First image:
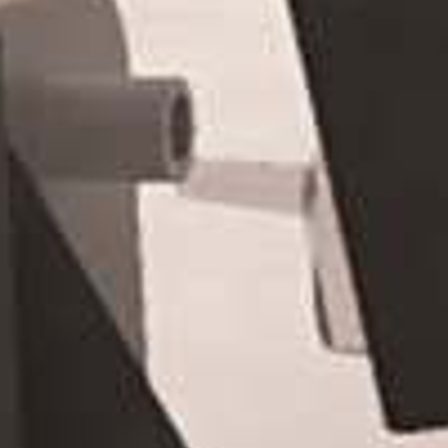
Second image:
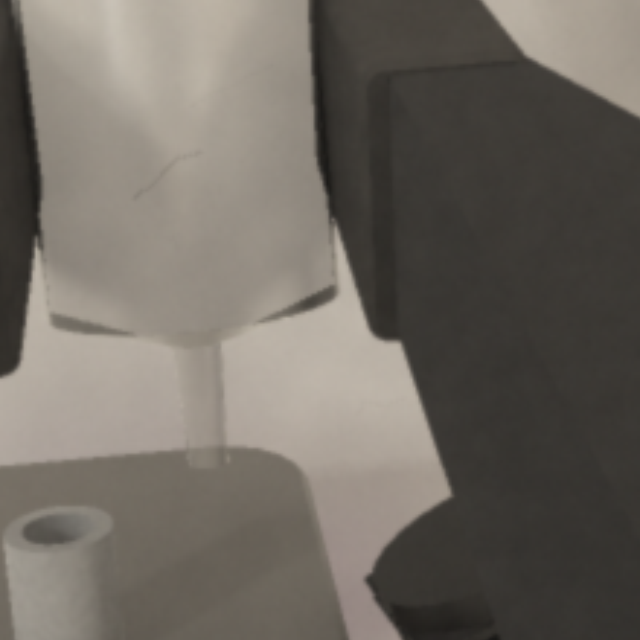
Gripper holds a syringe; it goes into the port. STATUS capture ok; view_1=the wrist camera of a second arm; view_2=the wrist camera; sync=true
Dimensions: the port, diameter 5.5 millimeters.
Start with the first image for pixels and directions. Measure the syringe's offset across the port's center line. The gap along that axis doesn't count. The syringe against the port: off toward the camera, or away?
toward the camera
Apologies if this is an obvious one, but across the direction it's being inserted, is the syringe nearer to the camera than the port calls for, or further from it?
nearer
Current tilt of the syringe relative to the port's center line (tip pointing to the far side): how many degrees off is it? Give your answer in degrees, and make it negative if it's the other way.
-2
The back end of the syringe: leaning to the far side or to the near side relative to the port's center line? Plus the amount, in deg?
2 degrees to the far side
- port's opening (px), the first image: (180, 130)
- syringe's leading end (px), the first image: (181, 177)
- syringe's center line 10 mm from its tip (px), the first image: (321, 192)
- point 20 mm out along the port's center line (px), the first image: (445, 130)
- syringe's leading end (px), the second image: (208, 463)
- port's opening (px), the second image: (58, 528)
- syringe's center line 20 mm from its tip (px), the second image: (182, 194)
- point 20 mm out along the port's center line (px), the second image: (29, 265)
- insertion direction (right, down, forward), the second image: [0.08, 0.98, 0.18]
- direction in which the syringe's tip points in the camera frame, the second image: [0.09, 0.99, 0.09]
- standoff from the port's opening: 3.6 mm
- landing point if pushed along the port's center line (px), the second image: (212, 508)
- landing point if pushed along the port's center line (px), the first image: (132, 176)
